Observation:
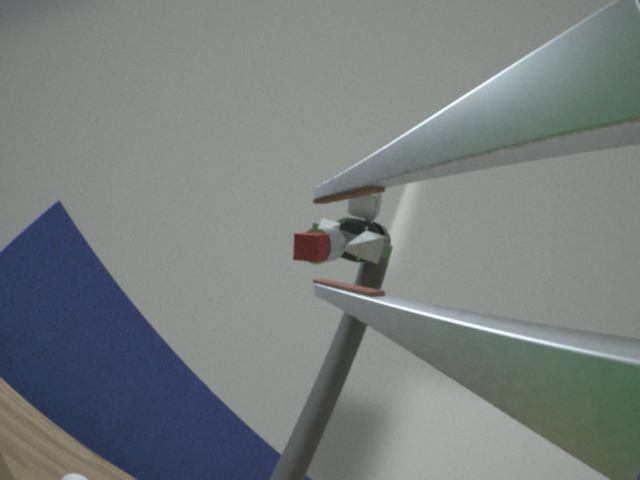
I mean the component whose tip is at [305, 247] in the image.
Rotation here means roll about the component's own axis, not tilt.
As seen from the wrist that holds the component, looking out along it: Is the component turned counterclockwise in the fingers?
No
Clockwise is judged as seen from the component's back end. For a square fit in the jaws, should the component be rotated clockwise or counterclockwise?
Counterclockwise
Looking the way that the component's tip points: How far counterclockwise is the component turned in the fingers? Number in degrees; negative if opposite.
-12
